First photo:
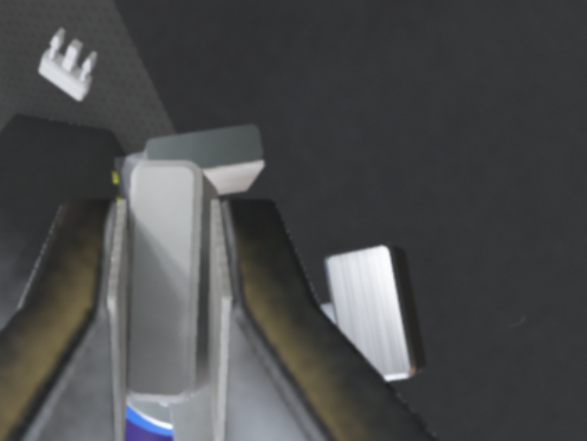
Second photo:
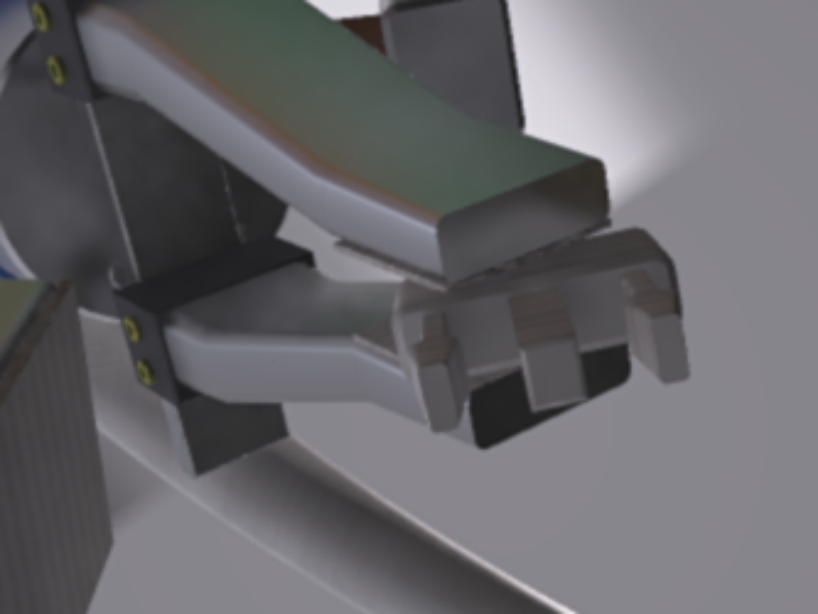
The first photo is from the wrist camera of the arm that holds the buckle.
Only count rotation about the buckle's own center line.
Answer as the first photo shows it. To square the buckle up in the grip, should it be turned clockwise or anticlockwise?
anticlockwise
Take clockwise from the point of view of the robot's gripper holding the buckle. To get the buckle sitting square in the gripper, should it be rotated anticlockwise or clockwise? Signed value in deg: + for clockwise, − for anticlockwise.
-2
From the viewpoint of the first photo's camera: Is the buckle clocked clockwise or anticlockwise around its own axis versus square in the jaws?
clockwise
